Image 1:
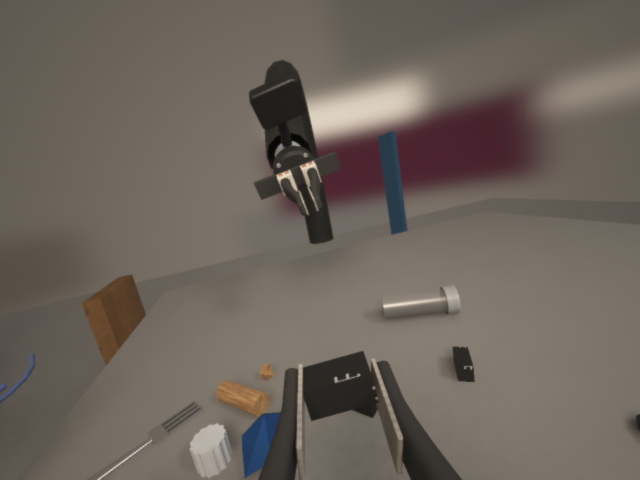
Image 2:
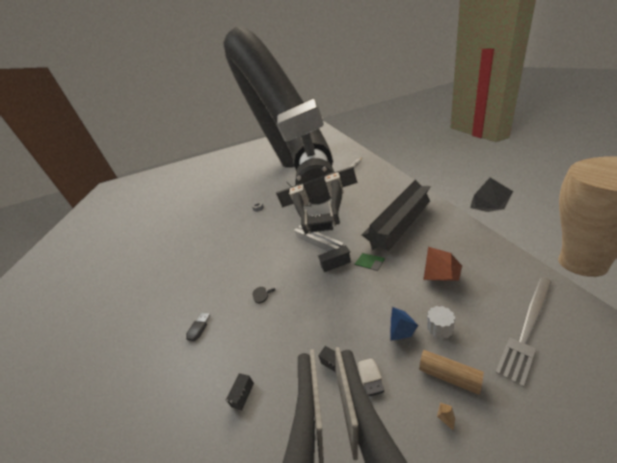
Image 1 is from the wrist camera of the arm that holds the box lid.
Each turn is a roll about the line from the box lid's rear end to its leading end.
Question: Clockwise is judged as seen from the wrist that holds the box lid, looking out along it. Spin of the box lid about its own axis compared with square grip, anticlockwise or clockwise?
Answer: Anticlockwise
